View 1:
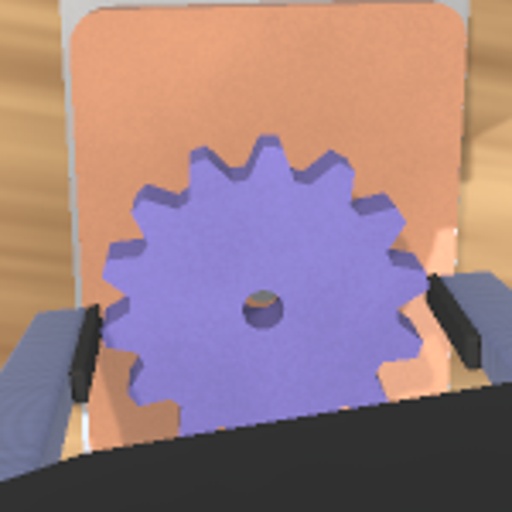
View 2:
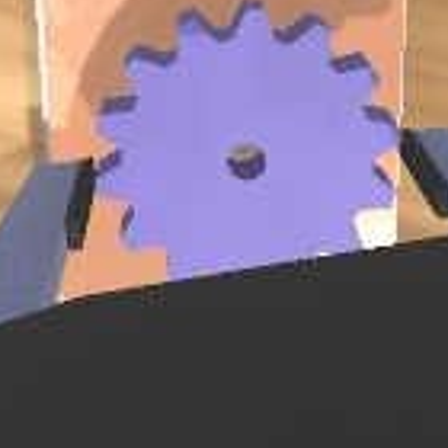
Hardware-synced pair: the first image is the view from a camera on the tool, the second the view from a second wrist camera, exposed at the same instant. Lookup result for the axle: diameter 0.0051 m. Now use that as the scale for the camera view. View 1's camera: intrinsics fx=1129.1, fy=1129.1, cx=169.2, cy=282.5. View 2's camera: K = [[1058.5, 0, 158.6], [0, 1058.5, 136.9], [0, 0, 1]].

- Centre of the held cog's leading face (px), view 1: [259, 289]
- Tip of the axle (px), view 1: [263, 285]
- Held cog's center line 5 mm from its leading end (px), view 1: [261, 300]
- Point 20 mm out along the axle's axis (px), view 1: [273, 335]
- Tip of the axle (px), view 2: [238, 140]
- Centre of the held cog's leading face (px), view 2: [243, 142]
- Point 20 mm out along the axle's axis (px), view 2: [246, 186]
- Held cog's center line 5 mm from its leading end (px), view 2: [245, 153]
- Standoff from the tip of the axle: 1.5 mm
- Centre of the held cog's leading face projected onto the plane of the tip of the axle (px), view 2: [242, 139]
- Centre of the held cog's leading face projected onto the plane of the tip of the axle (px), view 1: [258, 286]
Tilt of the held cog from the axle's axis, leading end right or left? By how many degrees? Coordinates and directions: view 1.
0 degrees
